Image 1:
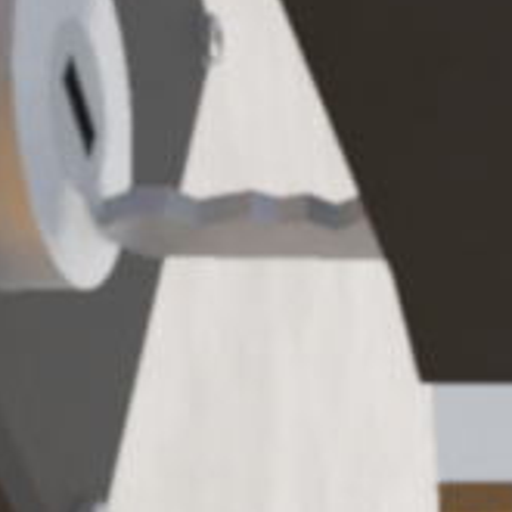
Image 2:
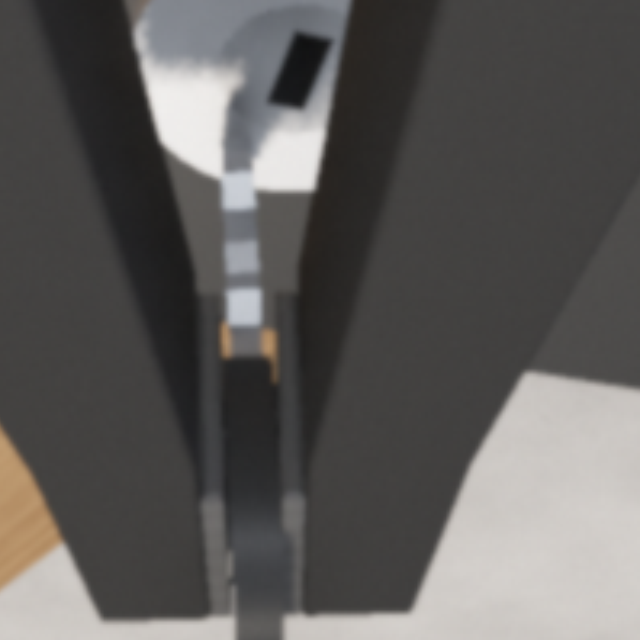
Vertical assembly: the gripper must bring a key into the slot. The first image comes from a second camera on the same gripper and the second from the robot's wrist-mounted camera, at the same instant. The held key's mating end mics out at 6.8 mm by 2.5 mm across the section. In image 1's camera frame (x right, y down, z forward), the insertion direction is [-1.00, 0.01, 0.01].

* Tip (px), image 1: [104, 220]
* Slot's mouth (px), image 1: [79, 108]
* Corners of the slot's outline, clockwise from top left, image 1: [70, 51], [96, 135], [87, 162], [61, 79]
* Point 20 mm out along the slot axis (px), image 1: [353, 103]
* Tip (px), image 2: [236, 145]
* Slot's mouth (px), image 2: [299, 71]
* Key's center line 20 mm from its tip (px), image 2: [246, 359]
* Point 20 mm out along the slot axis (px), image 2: [310, 279]
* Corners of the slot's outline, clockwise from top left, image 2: [294, 29], [334, 38], [303, 110], [265, 102]
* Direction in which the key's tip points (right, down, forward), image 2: [-0.05, -0.95, 0.32]
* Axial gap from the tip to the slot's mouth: 0 mm
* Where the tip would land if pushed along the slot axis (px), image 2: [236, 142]
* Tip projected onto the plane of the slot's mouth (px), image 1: [100, 220]
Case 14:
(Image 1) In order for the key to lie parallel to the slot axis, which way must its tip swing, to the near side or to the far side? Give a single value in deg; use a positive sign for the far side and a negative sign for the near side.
5
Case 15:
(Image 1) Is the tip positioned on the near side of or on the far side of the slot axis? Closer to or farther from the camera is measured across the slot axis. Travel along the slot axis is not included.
Far side
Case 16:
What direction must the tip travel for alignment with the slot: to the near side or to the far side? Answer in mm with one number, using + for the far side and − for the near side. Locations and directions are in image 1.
-3
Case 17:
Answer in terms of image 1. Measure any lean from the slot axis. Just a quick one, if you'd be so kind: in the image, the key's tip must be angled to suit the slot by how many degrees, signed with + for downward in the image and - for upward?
+2°
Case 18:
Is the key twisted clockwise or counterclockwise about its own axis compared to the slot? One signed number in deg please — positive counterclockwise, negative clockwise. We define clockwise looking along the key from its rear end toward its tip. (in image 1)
17
